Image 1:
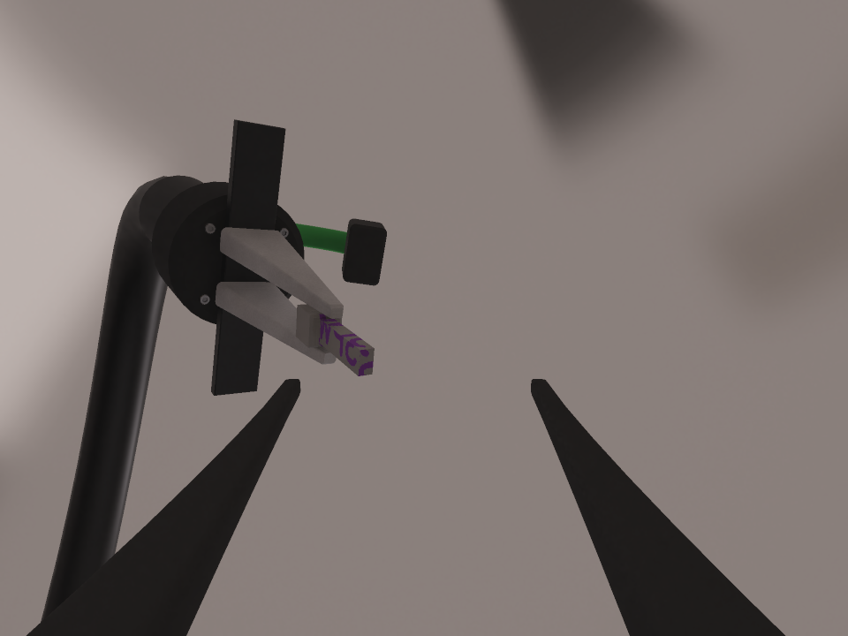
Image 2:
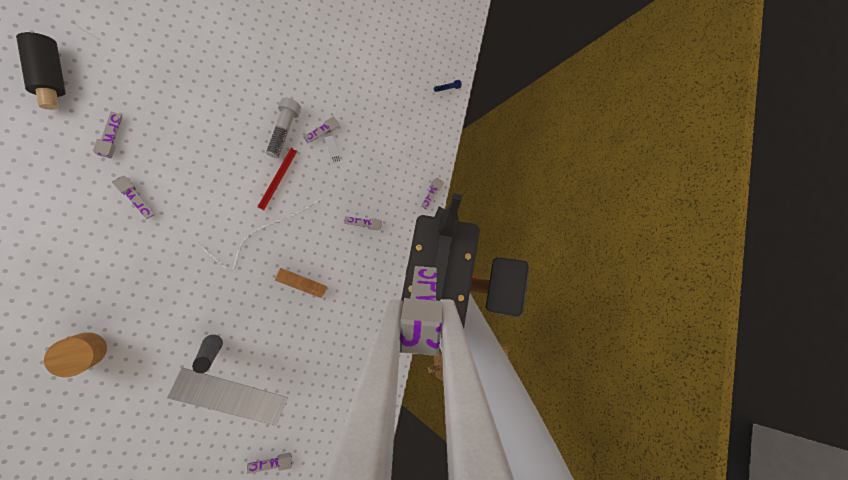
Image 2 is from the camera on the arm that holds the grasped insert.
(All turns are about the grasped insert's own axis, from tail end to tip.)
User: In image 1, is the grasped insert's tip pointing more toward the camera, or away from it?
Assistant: Toward
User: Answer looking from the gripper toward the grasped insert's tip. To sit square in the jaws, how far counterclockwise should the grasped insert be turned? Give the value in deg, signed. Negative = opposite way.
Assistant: +4
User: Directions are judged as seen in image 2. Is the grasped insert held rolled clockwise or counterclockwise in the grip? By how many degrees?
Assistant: 4 degrees clockwise
